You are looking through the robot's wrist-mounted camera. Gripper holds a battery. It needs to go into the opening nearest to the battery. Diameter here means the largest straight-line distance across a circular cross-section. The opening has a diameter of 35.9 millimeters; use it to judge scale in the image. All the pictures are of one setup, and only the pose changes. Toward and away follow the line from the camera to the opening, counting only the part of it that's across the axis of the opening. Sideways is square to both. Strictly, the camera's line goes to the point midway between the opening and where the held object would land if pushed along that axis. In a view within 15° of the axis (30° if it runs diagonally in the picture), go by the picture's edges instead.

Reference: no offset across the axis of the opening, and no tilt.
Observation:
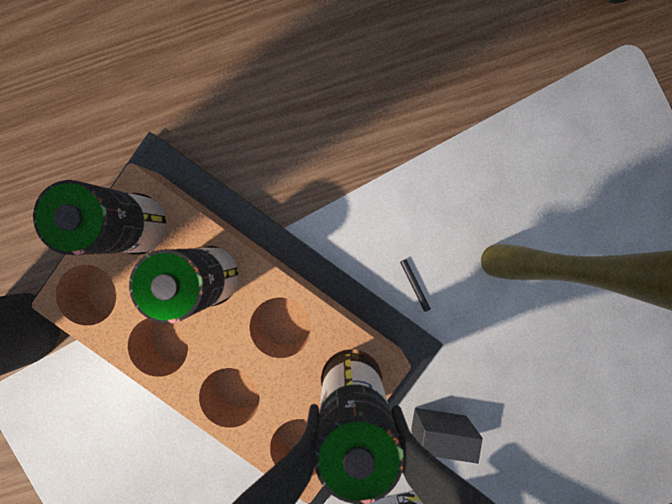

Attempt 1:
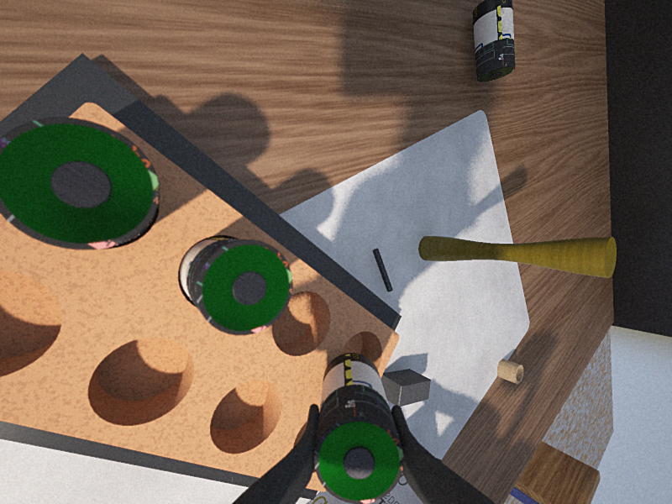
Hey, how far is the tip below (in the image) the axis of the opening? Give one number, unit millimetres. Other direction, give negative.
13.4
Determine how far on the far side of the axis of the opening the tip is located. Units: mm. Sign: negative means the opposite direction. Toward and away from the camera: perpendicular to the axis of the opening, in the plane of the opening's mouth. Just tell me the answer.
-8.8
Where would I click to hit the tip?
(351, 380)
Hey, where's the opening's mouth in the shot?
(361, 359)
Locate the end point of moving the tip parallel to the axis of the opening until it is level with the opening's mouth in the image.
(341, 373)
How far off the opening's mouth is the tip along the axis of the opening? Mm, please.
9.7 mm

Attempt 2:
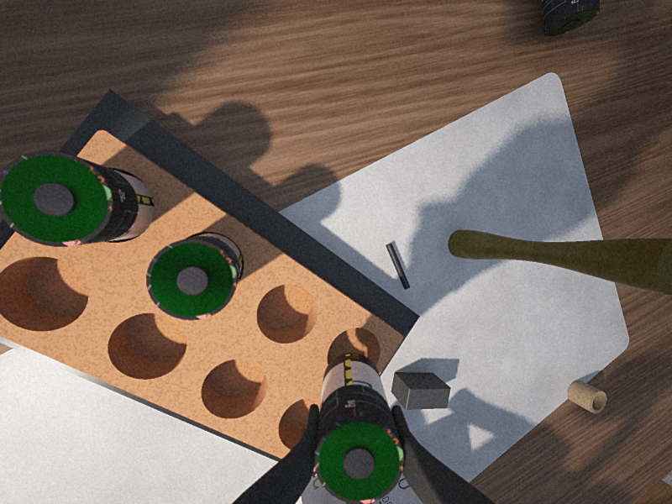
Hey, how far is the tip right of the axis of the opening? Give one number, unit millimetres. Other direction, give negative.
-10.0
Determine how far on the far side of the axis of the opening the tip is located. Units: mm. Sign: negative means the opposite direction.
2.2
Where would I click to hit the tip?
(351, 380)
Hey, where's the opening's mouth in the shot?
(354, 354)
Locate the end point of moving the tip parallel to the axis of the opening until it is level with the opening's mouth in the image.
(343, 367)
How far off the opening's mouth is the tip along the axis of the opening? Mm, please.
15.5 mm

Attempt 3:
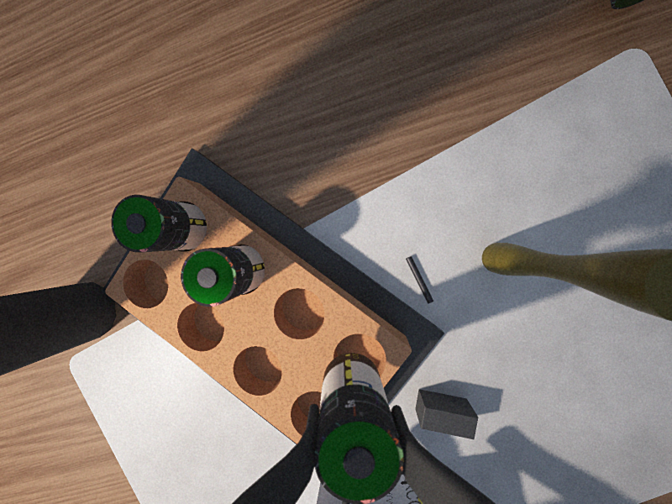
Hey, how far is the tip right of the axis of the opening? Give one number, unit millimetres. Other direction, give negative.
-3.9
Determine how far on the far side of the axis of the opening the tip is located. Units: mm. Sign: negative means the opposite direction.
0.3
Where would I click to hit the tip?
(351, 380)
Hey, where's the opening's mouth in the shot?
(359, 359)
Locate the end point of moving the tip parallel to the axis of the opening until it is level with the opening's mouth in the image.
(353, 359)
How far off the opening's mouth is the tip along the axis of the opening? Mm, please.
28.4 mm
